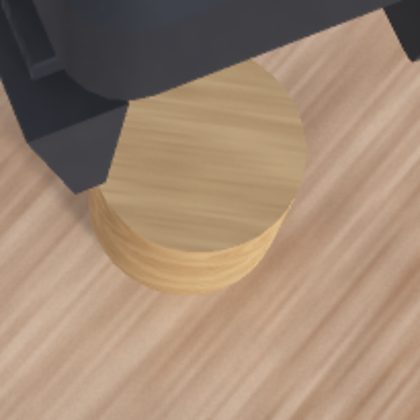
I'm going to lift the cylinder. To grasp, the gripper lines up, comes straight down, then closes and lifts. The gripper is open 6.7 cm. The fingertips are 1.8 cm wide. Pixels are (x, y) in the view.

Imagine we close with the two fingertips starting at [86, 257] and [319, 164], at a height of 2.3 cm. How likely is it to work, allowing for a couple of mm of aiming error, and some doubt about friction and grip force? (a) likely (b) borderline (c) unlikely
a
